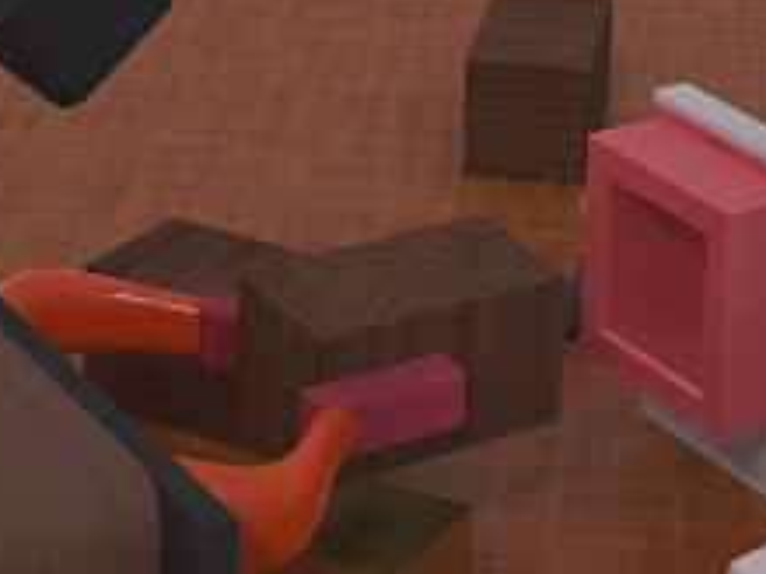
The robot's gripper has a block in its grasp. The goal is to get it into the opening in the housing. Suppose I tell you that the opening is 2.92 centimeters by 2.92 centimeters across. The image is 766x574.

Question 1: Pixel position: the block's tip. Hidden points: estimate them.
(521, 315)

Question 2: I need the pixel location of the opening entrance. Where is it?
(651, 284)

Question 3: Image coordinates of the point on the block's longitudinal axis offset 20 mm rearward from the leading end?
(423, 342)

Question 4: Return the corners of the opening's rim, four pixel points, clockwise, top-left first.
(607, 179), (704, 237), (697, 392), (601, 330)

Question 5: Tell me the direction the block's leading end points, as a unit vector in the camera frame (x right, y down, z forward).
[0.81, -0.10, 0.57]

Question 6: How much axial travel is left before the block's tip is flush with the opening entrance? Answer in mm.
27 mm

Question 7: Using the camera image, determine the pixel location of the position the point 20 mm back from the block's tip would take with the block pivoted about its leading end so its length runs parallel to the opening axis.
(423, 342)

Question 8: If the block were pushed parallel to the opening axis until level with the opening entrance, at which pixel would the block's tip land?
(645, 281)

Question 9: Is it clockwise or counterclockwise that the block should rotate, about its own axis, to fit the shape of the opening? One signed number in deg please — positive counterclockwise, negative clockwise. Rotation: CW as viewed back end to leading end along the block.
2

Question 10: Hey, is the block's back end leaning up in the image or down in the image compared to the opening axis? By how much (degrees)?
0°

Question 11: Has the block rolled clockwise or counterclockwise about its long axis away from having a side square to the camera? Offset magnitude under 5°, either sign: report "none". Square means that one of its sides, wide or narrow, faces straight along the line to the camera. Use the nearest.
Clockwise
